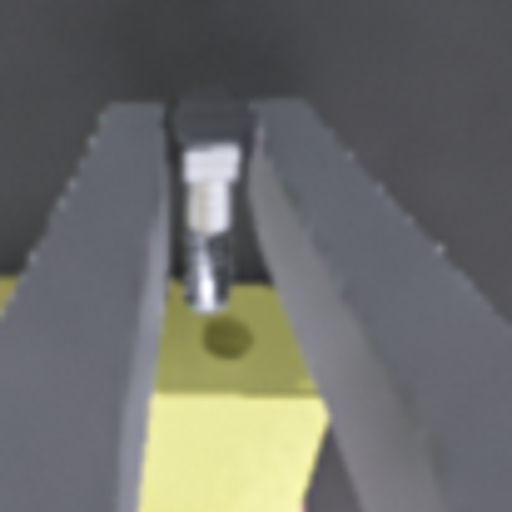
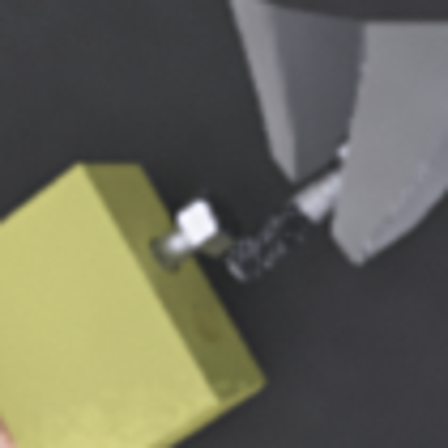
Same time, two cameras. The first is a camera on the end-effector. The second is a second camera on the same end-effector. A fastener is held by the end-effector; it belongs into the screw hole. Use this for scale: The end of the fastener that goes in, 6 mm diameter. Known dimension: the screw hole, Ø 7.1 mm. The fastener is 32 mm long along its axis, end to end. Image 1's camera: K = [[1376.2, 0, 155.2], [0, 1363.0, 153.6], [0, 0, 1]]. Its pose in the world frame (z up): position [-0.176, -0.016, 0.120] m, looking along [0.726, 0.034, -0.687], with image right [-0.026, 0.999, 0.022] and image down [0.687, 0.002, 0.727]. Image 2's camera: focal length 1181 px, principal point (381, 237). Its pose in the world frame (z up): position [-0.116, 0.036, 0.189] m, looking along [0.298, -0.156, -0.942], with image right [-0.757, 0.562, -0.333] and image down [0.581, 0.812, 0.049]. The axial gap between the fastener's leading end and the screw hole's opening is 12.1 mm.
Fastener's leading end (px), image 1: (206, 295)
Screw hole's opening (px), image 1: (226, 337)
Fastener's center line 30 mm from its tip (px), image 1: (210, 131)
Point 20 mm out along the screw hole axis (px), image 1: (246, 243)
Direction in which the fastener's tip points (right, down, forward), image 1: [0.01, 0.69, 0.73]
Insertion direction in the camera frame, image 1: [-0.09, 0.69, 0.72]
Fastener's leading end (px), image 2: (239, 267)
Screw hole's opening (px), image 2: (204, 324)
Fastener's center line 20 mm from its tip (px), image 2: (327, 192)
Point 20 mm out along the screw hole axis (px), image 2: (295, 263)
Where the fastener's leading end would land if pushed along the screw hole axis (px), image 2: (185, 305)
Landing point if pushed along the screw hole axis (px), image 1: (196, 351)

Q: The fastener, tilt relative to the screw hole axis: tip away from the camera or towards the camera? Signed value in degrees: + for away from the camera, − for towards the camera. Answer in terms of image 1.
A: 1

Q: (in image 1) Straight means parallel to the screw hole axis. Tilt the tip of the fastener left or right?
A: Left

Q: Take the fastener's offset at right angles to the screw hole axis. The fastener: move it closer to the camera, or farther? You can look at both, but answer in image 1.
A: Farther

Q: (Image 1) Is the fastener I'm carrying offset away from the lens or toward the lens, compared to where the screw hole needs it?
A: It's offset toward the lens.

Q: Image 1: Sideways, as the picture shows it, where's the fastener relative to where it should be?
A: Too far left

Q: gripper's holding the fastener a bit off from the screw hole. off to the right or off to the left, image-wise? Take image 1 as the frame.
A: to the left

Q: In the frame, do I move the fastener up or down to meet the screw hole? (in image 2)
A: down

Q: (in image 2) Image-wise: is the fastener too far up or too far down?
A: Too far up
